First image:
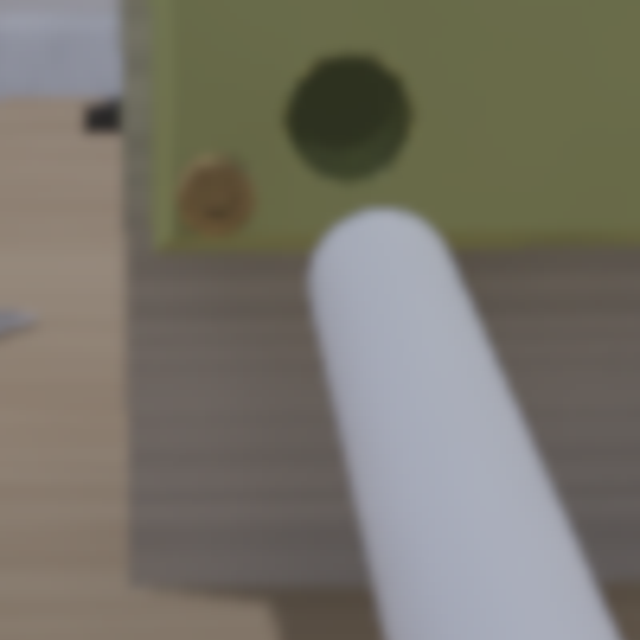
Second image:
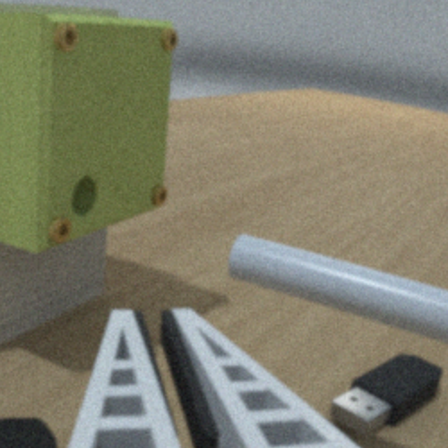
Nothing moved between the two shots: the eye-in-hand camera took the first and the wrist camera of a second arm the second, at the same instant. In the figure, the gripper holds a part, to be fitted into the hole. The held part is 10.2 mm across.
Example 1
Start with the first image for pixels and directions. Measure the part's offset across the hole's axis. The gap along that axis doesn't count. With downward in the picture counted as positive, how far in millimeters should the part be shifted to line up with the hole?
-4.7 mm
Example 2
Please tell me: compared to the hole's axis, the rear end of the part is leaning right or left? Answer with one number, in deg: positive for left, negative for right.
0
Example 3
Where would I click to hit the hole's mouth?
[349, 119]
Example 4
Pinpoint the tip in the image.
[381, 282]
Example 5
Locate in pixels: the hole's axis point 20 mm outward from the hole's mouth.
[363, 160]
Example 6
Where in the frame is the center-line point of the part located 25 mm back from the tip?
[407, 363]
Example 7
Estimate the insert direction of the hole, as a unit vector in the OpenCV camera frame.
[0.01, -0.33, 0.94]
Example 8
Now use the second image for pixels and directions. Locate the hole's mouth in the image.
[85, 197]
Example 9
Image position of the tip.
[238, 256]
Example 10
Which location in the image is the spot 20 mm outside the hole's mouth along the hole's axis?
[151, 213]
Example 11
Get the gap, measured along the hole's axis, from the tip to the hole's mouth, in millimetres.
43.8
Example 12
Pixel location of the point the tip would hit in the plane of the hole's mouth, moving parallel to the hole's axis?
[84, 214]
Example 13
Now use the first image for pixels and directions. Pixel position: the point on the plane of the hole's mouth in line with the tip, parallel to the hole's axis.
[346, 175]
